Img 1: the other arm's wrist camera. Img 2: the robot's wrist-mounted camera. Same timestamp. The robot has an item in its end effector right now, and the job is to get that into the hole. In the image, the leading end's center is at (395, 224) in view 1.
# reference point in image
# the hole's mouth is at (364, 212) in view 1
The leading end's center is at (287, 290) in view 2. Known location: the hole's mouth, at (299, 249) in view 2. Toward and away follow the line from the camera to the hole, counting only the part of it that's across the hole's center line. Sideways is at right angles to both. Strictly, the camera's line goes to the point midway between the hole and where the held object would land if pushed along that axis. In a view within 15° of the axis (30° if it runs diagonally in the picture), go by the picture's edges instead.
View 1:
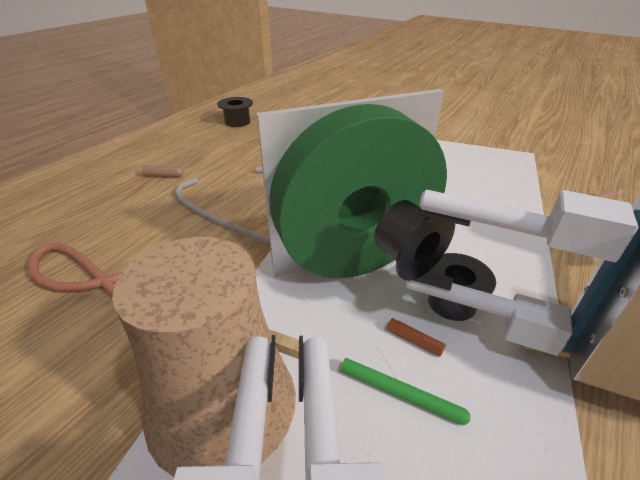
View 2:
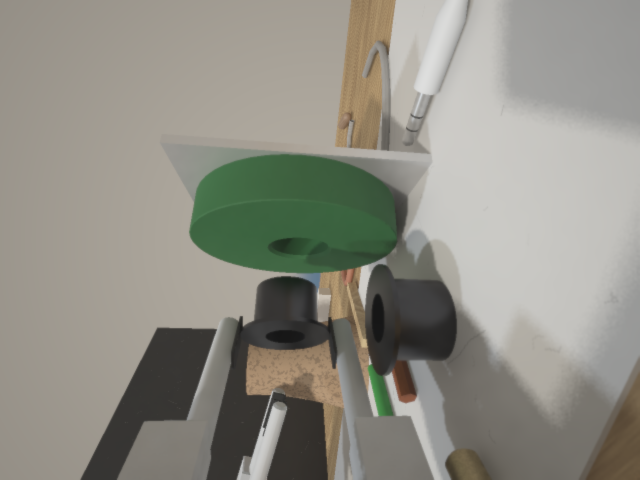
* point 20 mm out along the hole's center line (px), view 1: (377, 228)
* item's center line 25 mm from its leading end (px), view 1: (424, 245)
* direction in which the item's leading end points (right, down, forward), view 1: [-0.60, -0.51, 0.62]
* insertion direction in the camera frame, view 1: [-0.38, -0.57, 0.73]
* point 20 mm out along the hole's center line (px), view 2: (298, 279)
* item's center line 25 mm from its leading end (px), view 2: (285, 333)
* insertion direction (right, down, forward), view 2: [0.01, -0.93, 0.36]
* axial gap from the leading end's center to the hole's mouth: 28 mm
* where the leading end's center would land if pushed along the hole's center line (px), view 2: (289, 244)
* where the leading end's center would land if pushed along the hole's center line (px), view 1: (374, 201)
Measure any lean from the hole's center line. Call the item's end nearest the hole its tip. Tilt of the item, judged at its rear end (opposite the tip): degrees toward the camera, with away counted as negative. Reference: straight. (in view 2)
15°
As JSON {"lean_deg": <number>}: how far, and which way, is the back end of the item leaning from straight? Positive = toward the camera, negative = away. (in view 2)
{"lean_deg": 15}
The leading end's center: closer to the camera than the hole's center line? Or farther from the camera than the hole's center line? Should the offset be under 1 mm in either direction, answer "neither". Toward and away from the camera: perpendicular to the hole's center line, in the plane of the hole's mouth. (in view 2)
closer
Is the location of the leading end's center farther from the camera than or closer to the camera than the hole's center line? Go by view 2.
closer
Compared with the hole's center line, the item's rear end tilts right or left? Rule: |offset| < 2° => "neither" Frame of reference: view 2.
neither
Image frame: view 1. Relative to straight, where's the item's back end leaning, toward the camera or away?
It's leaning away from the camera.
